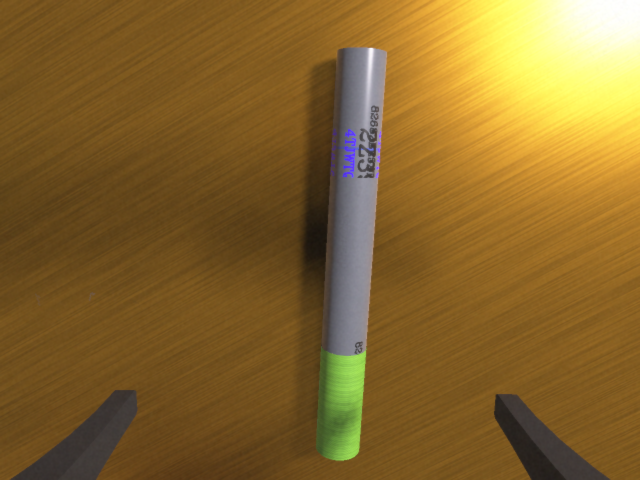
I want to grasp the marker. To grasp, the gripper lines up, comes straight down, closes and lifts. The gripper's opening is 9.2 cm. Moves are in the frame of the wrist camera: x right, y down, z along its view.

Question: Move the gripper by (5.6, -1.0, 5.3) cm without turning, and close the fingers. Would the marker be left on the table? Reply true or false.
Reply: true
